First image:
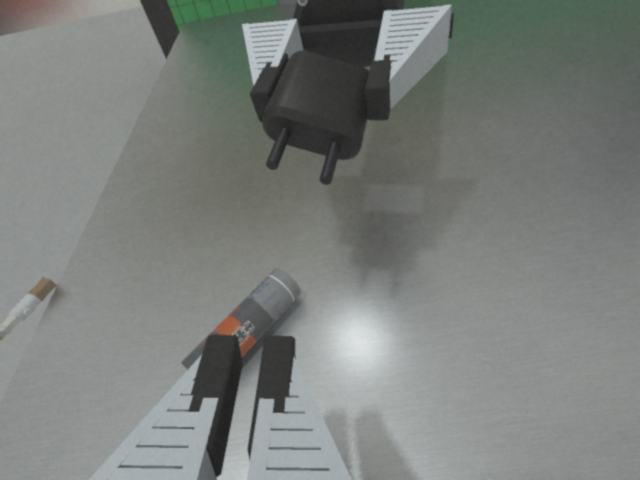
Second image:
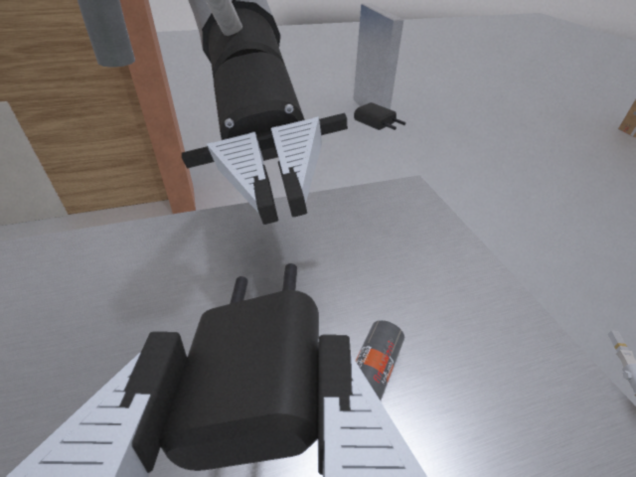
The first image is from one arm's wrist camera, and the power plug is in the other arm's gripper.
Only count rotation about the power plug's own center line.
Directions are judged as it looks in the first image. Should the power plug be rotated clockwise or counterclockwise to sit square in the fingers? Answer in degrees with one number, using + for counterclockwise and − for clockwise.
20
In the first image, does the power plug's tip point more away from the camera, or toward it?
toward
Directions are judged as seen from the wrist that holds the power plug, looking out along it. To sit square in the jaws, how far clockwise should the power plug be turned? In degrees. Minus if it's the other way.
20
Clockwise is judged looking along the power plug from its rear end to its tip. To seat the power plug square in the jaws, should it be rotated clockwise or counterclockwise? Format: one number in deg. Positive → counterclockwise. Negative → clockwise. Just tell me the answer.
-20
